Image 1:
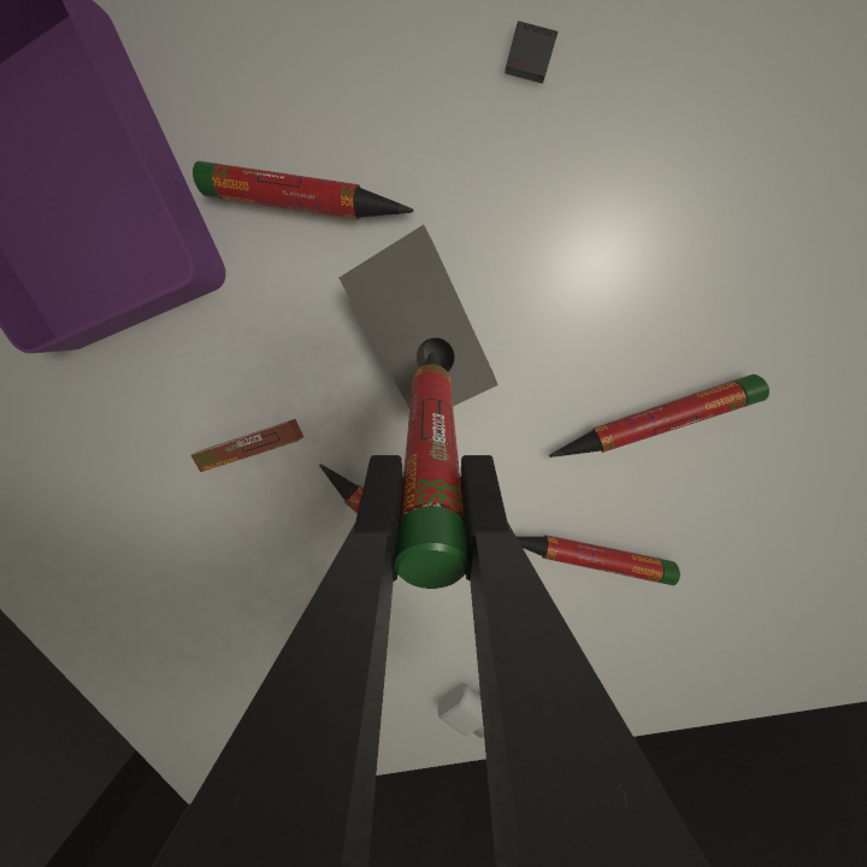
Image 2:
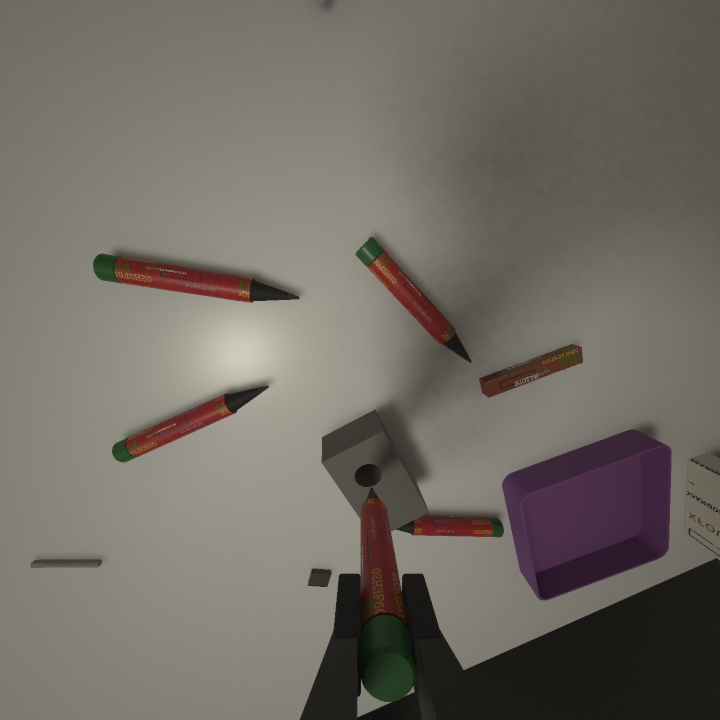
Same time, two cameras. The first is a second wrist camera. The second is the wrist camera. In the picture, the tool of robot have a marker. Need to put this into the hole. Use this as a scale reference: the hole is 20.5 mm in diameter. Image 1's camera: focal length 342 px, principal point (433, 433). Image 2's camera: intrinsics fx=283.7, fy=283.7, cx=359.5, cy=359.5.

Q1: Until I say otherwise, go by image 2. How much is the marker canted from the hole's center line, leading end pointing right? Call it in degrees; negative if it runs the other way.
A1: 3
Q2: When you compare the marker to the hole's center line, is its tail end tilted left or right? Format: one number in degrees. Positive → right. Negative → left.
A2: -3
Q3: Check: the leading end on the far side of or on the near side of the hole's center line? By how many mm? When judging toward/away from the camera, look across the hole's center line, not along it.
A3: Far side, 3 mm
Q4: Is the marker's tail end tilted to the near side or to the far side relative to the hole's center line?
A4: Near side
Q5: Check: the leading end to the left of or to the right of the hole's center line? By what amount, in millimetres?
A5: 0 mm
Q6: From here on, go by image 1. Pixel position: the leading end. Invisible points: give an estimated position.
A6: (431, 354)
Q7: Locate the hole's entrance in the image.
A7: (435, 357)
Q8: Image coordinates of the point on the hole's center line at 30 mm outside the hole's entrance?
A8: (428, 364)
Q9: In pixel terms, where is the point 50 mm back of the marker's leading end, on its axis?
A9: (431, 404)
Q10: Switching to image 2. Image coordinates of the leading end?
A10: (371, 488)
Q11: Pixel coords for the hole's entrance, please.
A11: (368, 475)
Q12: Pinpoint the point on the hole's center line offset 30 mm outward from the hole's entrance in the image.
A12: (374, 507)
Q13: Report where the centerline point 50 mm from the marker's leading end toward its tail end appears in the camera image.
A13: (375, 530)
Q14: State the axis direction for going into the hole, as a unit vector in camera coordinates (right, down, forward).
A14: [-0.12, -0.29, 0.95]
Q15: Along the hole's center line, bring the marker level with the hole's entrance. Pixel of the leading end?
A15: (369, 478)
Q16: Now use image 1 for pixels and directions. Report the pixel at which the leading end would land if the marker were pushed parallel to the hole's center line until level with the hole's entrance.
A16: (433, 352)
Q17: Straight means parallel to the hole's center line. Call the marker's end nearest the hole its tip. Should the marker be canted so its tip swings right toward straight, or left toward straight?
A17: Right
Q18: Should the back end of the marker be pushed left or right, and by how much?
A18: Left, 6°
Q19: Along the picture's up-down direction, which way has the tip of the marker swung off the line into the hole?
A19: Upward
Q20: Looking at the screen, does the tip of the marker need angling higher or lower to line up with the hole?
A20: Lower
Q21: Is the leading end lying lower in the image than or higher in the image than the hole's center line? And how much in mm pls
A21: Higher, 3 mm
